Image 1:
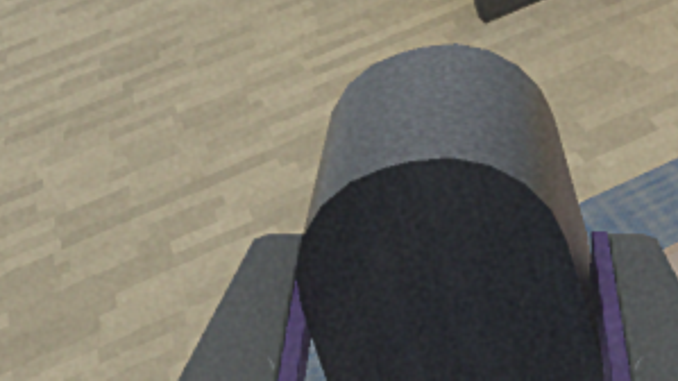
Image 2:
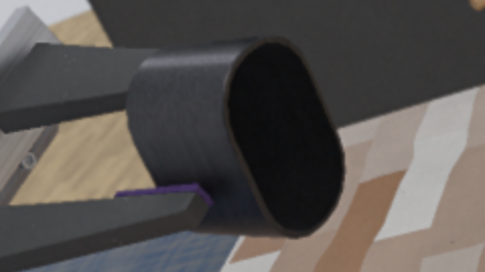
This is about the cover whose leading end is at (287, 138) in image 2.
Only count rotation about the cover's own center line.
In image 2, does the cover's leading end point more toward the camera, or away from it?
Toward

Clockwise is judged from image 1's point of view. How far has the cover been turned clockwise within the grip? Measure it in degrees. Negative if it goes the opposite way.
-15
